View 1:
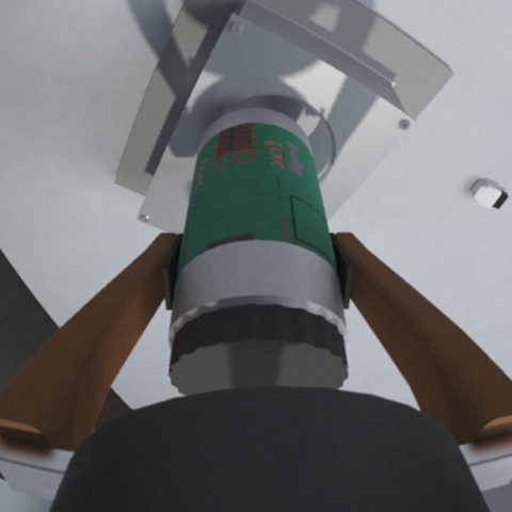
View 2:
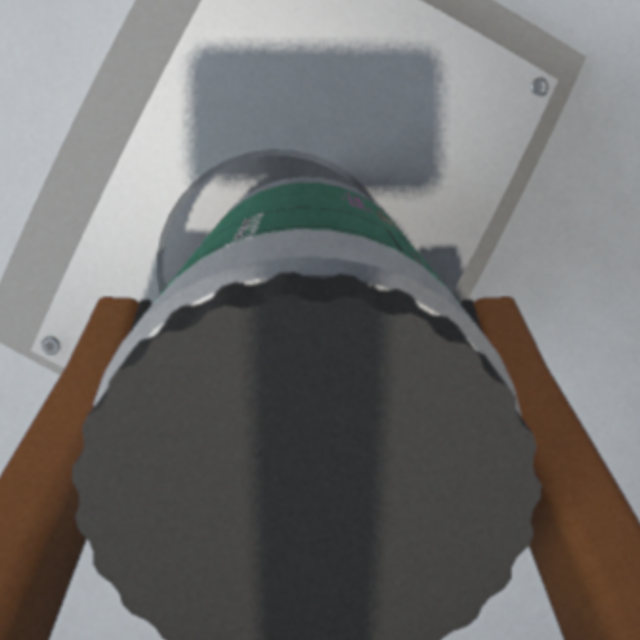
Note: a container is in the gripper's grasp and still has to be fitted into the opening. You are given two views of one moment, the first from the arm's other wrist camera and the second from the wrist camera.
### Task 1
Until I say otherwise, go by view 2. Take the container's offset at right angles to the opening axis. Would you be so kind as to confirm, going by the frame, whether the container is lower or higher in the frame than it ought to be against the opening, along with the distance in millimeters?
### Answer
Lower, 1.6 mm

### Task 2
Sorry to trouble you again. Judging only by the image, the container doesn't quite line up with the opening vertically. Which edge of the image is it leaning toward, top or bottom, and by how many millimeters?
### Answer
Bottom, 1.6 mm

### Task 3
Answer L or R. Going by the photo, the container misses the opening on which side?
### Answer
R

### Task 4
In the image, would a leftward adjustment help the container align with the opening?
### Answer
Yes

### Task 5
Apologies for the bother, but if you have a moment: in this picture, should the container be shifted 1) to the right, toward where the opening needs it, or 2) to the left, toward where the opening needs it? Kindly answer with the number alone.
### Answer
2

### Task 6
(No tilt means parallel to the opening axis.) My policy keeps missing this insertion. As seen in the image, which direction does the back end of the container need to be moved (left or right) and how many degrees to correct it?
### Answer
Right, 5 degrees

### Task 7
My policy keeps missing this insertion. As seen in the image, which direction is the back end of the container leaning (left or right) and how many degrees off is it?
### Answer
Left, 5 degrees
